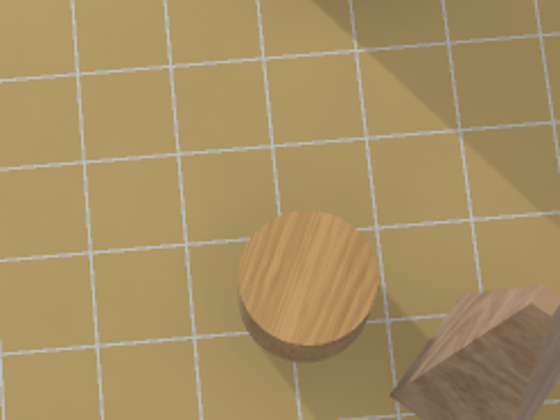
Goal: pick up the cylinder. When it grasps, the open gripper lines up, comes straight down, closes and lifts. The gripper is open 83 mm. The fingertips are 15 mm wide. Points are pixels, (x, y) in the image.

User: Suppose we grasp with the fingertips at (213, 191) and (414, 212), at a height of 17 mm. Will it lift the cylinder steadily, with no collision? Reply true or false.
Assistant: false
